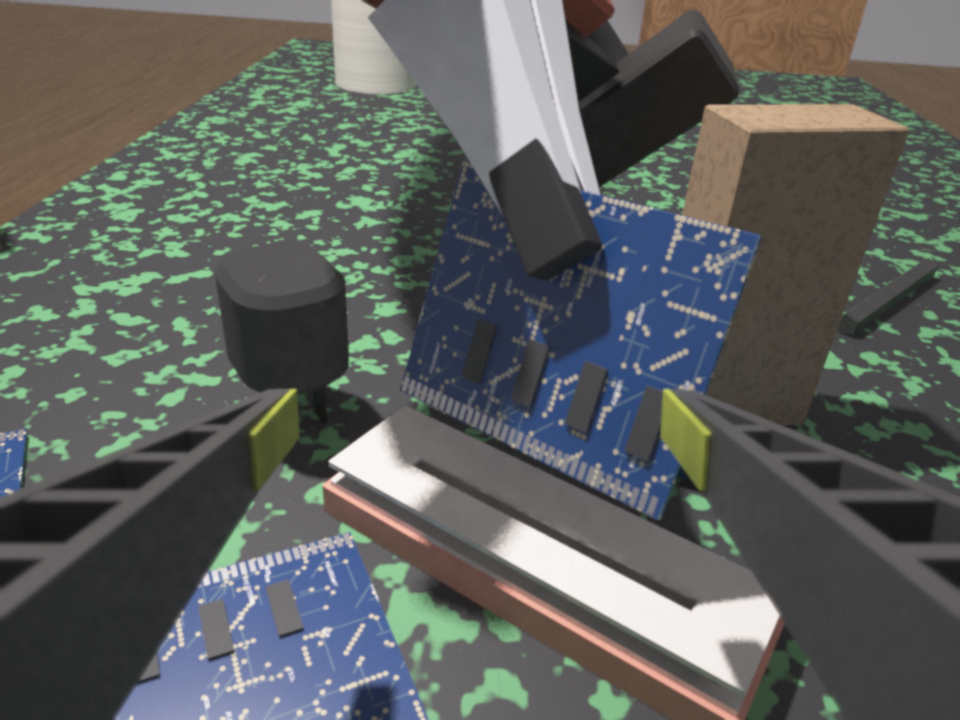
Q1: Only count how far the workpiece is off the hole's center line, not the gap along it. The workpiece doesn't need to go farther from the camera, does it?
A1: No, it doesn't.
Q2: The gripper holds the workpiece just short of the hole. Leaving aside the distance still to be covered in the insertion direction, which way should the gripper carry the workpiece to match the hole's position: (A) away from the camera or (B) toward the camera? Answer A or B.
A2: B
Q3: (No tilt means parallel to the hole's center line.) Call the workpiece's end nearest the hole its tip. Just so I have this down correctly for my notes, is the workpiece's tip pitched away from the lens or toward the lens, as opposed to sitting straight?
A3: Toward
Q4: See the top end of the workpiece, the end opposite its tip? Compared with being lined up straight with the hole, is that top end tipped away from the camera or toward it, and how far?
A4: Away from the camera, 23 degrees.
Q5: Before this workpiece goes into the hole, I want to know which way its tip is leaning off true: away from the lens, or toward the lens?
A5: Toward the lens
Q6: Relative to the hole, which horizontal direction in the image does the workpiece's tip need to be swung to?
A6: Right
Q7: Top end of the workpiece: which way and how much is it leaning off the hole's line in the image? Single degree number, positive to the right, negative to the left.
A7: 10°
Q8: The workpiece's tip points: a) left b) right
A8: a
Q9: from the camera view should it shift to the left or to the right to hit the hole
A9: to the right
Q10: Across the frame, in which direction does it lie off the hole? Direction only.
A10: left
